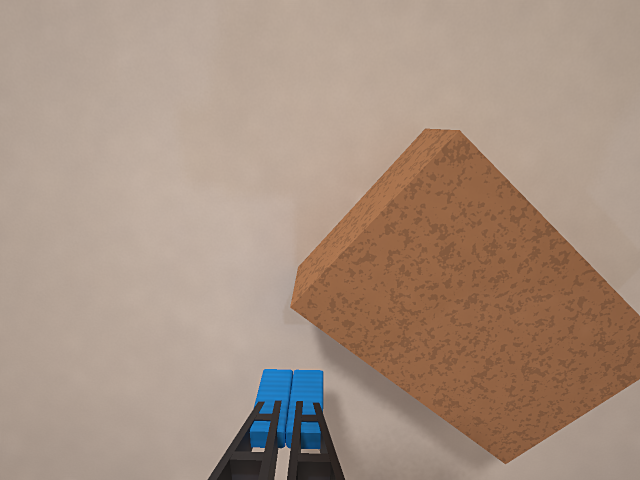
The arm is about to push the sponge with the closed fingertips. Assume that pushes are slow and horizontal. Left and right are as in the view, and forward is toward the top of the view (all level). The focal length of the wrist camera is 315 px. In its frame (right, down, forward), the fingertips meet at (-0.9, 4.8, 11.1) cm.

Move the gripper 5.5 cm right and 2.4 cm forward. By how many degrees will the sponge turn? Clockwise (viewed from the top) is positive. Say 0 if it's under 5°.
0
